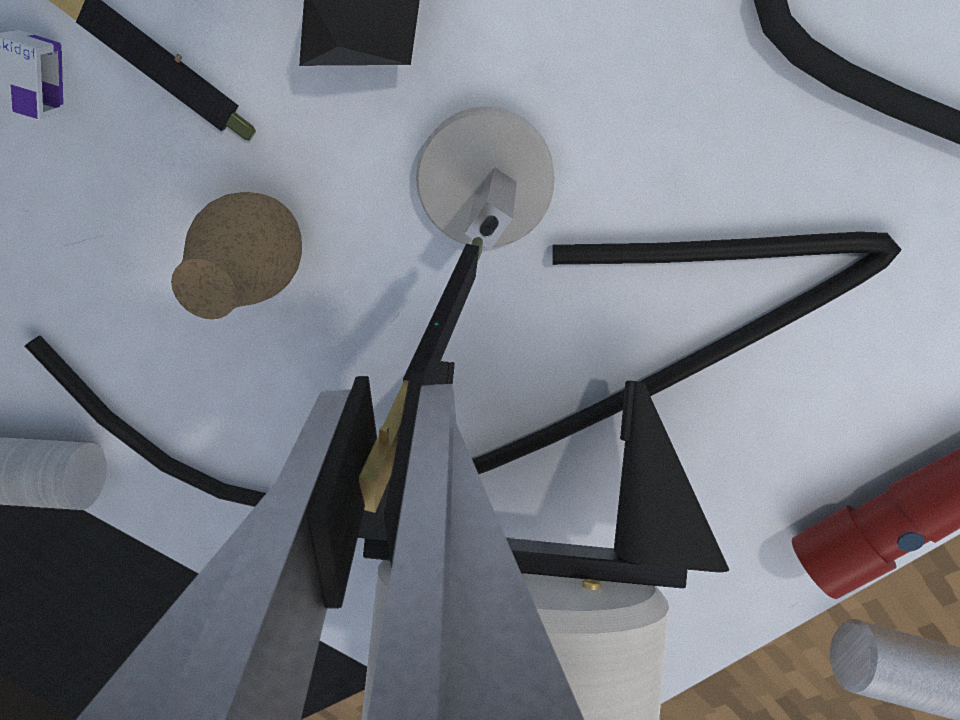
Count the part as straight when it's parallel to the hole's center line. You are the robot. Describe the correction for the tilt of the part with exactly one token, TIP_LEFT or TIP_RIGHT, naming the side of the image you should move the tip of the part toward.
TIP_LEFT
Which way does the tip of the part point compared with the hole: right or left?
Right
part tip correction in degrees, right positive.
-6.5
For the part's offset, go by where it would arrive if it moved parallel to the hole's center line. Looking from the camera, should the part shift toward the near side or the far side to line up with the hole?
Near side
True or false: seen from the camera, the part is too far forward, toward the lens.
False
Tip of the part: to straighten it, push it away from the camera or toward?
Away
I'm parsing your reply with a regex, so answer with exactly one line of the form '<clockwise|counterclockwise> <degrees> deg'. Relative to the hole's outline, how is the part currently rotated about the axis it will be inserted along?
counterclockwise 25.6 deg
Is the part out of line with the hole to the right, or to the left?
left
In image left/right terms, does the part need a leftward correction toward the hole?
No
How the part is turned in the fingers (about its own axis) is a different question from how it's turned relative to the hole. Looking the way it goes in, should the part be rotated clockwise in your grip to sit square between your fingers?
No
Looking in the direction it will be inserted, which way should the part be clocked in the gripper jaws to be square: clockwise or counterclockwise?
Counterclockwise
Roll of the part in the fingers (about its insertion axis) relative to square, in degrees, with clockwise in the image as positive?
9.1°
